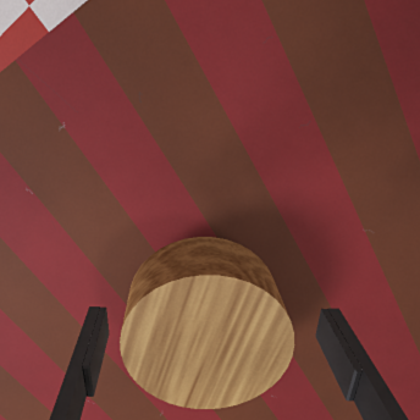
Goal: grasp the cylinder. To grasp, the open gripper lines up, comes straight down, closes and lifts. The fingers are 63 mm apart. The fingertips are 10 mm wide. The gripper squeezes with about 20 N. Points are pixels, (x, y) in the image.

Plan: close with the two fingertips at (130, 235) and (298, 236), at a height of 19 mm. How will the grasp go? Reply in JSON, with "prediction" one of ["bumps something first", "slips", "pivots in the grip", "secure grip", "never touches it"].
{"prediction": "never touches it"}
